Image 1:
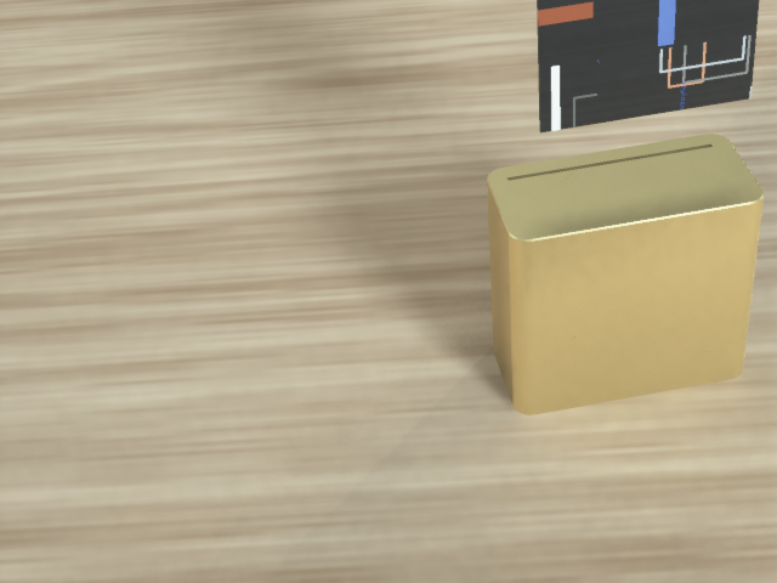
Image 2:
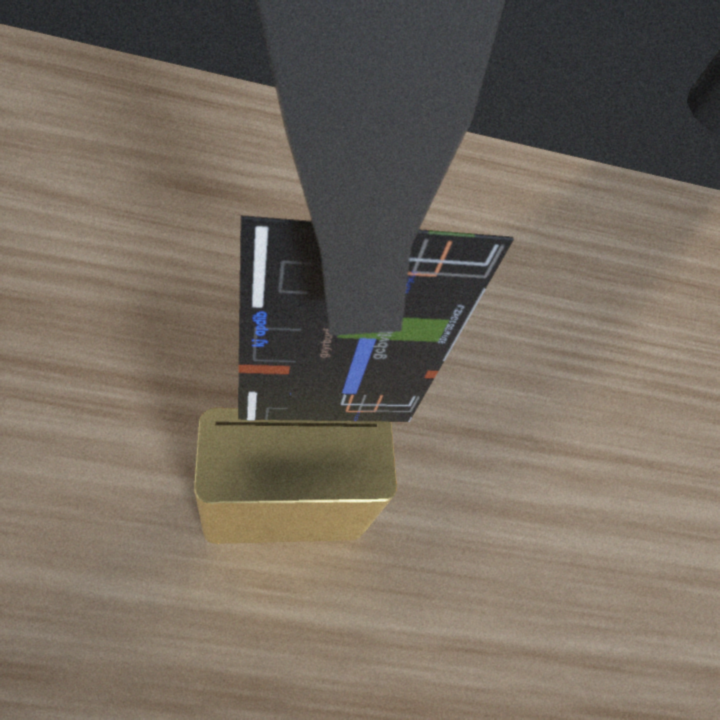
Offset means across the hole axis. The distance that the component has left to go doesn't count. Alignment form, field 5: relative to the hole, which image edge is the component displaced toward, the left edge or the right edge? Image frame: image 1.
Right edge
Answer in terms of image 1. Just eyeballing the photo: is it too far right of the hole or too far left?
It's too far right.
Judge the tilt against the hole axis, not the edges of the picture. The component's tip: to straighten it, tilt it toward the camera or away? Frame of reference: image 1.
Away, by 2.5°.
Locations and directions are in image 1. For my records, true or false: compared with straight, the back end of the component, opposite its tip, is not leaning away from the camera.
False
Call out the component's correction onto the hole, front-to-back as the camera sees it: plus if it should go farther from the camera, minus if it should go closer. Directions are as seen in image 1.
+2 mm
